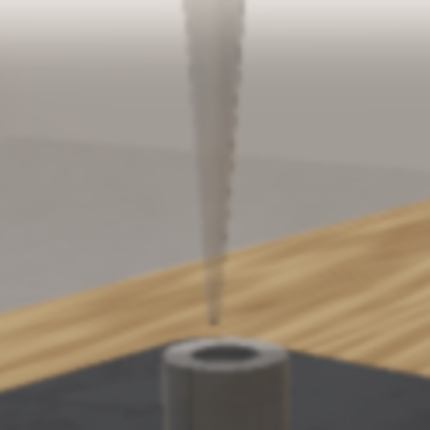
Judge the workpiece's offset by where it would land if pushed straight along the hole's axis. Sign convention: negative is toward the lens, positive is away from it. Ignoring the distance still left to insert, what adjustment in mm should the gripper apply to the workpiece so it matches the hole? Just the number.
-2.0
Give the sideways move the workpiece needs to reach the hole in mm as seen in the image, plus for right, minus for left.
+1.0 mm
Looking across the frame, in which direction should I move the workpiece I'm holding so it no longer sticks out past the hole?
To the right.
